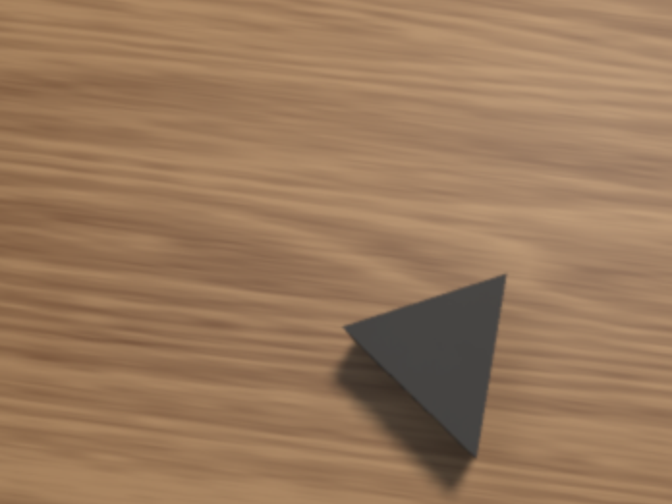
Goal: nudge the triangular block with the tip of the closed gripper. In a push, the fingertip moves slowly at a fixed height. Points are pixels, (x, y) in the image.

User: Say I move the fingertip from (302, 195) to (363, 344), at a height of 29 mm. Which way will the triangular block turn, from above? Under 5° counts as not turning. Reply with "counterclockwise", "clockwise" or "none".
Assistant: counterclockwise

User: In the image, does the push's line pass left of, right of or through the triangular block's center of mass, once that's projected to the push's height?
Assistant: Left of it

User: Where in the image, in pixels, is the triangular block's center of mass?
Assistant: (442, 358)

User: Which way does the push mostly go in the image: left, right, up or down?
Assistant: down
